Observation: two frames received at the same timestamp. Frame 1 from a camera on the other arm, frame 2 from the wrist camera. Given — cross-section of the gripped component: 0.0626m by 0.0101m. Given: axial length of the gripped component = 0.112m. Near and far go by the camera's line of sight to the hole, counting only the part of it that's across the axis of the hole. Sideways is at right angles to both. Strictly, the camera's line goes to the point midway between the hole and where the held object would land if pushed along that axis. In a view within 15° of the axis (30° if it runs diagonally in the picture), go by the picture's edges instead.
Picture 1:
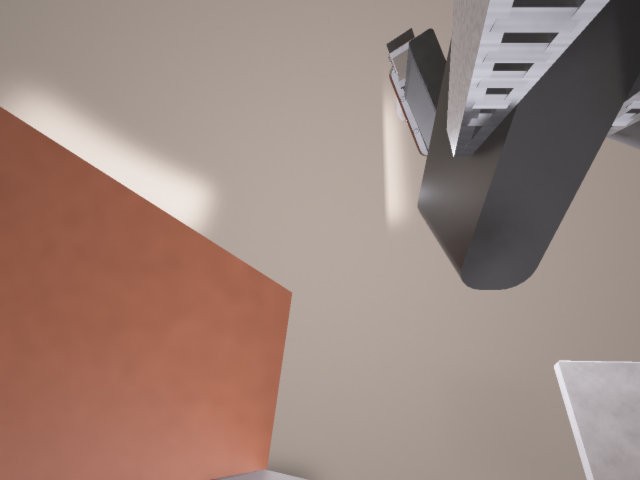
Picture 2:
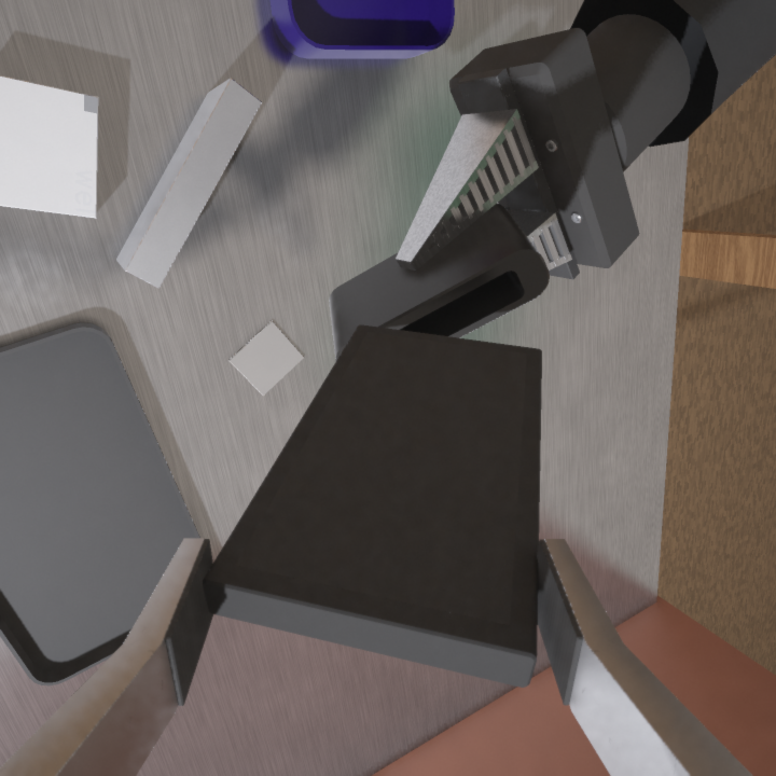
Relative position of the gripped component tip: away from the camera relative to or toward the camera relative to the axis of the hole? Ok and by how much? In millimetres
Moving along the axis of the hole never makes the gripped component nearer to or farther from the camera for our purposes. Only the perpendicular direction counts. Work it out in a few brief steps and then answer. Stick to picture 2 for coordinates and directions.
Picture 2: leading end at [446, 349], hole at [438, 325]
Picture 1: leading end at [450, 108], hole at [462, 117]
Let g be the gap along the axis, d the offset away from picture 2's camera, and s the offset to the right in picture 2
s ≈ -0.5 mm
In picture 2 it looks 8.4 mm out along the axis: 0.57 g + 0.82 d = 8.4
In picture 1 it looks -1.0 mm across the axis (down is positive): 0.48 d - 0.88 s = -1.0
Solving: g = 19.1 mm, d = -3.0 mm
=> 3.0 mm toward
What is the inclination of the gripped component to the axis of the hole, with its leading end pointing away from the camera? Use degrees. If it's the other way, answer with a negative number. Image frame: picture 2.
13
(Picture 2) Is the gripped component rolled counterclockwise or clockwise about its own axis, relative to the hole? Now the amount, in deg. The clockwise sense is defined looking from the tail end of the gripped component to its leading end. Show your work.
Across its leading end, its midline runs from [358, 336] to [538, 361]
Matched to the hole, that would run from [369, 376] to [533, 317]
So it's rolled about 30° clockwise
=> 30° clockwise
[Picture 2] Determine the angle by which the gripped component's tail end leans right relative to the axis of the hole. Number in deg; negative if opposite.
-17
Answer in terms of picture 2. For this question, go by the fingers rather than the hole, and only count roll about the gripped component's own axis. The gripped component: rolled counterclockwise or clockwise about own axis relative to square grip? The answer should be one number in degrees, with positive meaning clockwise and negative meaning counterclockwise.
1
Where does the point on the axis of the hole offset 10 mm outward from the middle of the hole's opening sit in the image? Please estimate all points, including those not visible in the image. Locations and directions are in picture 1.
[451, 112]
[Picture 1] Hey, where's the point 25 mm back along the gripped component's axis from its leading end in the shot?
[442, 115]
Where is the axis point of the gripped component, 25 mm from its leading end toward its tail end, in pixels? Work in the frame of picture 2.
[434, 387]
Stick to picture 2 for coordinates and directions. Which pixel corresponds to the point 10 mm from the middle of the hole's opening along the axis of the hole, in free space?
[444, 340]
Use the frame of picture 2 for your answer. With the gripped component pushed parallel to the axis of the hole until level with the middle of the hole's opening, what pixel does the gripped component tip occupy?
[435, 319]
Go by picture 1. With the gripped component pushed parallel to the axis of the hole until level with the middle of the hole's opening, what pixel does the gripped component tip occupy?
[470, 117]
